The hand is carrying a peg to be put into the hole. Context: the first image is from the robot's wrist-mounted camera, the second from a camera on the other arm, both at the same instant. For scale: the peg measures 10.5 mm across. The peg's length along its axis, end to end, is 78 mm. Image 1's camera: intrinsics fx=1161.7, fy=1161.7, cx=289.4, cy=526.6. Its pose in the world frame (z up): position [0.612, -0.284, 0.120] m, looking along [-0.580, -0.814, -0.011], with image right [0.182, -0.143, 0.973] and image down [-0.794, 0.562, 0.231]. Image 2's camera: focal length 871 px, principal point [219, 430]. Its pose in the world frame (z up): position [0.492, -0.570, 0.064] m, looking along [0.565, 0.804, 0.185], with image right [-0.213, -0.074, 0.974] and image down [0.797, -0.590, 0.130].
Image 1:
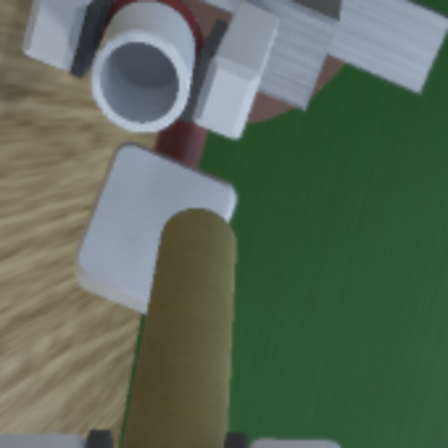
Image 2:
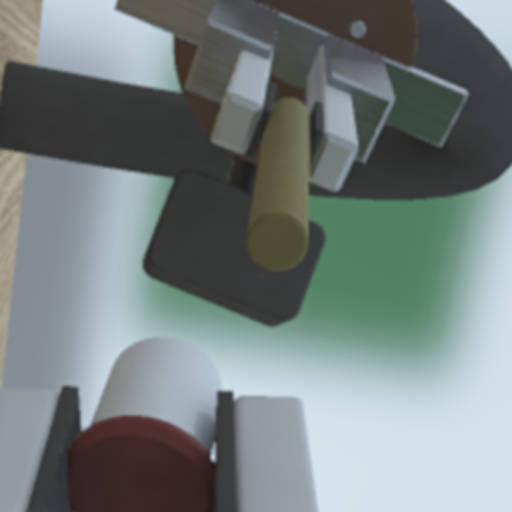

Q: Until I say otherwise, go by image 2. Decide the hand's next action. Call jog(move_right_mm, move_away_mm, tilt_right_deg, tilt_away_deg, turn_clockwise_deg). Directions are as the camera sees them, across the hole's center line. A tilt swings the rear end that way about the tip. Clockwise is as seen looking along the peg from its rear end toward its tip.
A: jog(-12.7, 8.3, 0, 0, 0)
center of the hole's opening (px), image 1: [139, 83]
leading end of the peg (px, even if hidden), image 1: [198, 242]
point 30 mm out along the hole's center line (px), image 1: [121, 145]
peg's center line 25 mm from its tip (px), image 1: [188, 324]
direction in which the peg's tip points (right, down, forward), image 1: [-0.02, -0.59, 0.81]
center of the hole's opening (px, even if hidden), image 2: [165, 385]
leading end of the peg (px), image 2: [277, 243]
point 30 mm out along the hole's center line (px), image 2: [190, 292]
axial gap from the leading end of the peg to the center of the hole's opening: 37.1 mm
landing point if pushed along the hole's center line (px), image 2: [267, 350]
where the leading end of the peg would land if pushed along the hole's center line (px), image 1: [208, 153]
